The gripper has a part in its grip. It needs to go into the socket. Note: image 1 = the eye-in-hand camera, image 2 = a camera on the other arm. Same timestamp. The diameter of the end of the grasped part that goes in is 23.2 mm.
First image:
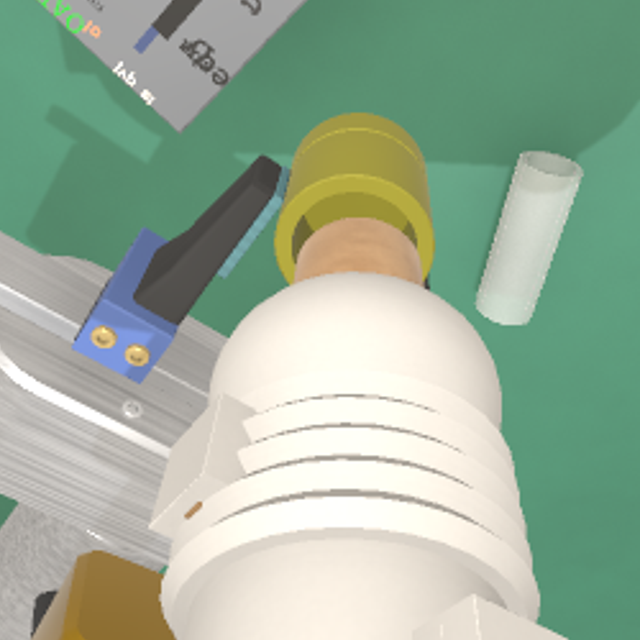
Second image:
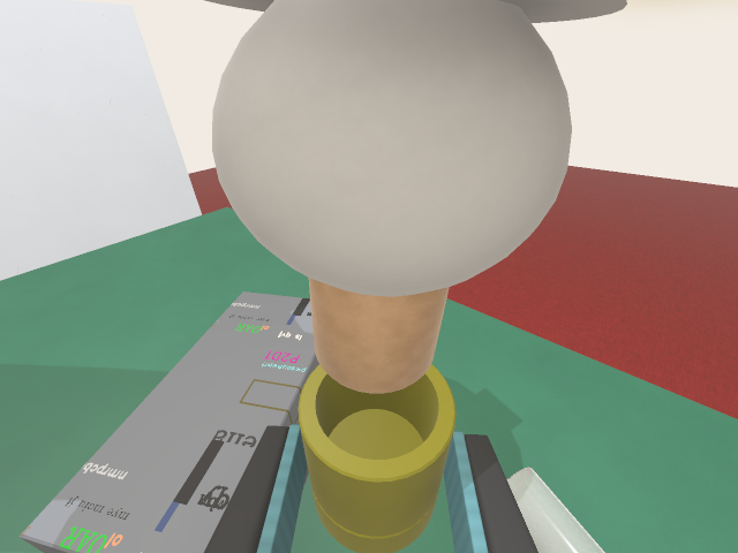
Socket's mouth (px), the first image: (354, 250)
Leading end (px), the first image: (358, 269)
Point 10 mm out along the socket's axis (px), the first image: (352, 276)
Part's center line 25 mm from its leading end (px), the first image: (356, 357)
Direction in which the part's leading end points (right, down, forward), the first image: [0.01, -0.63, 0.78]
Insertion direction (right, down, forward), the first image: [0.03, -0.59, 0.81]
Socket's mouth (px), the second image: (376, 397)
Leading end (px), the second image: (374, 345)
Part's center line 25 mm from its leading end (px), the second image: (381, 230)
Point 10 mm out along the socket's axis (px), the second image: (377, 364)
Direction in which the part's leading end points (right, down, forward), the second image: [-0.04, 0.82, 0.57]
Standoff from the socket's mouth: 12.2 mm
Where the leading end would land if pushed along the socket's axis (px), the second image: (373, 385)
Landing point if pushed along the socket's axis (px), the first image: (360, 237)
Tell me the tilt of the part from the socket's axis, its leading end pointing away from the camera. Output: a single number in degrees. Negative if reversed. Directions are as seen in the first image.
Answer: -2.5
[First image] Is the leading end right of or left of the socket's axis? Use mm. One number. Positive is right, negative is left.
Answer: 1.1
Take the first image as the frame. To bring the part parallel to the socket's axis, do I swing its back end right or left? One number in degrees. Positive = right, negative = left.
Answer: -0.7
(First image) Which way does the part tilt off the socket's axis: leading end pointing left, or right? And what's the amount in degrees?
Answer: 0.7° left
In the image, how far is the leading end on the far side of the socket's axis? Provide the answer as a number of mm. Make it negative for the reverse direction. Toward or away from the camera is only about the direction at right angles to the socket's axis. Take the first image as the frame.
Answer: -3.0
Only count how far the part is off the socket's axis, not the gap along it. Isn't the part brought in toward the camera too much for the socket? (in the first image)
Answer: Yes
